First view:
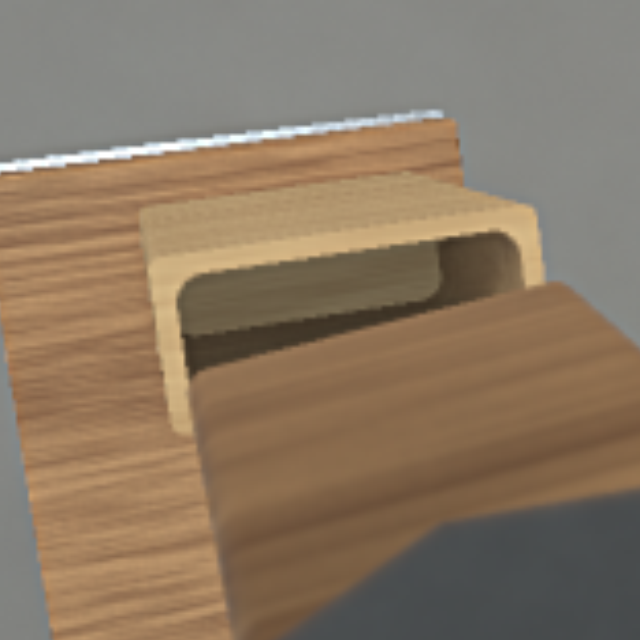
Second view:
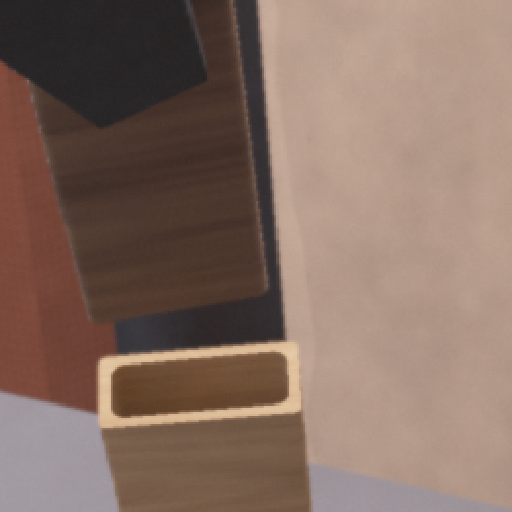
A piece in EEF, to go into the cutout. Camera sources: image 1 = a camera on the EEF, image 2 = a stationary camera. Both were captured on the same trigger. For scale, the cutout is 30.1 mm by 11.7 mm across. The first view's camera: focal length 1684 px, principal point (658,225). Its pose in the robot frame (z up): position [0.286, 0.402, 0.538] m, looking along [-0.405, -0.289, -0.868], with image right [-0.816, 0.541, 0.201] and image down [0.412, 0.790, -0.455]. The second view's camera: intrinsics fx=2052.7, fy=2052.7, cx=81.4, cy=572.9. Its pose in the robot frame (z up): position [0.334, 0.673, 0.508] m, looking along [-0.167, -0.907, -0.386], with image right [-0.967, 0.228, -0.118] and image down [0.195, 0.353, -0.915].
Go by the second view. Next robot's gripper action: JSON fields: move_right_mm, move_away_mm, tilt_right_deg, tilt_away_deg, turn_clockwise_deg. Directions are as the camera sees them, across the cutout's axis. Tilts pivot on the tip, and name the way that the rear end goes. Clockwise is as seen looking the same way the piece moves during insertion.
{"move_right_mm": 1.3, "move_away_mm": 1.5, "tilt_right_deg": 1, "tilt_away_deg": 7, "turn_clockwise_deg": 6}
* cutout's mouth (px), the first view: (359,317)
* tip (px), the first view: (397,389)
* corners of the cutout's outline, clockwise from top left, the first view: (172,277), (517,226), (533,353), (192,411)
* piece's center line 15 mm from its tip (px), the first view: (437,457)
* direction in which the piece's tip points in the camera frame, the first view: [-0.31, -0.20, 0.93]
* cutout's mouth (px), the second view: (198,384)
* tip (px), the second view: (175,283)
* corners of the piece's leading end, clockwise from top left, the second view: (82,273), (260,241), (269,294), (89,325)
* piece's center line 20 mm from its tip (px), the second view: (160,204)
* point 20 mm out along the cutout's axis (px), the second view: (186,304)
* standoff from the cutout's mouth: 0.0269 m
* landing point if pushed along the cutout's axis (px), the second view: (192,392)
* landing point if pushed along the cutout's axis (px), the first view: (348,337)
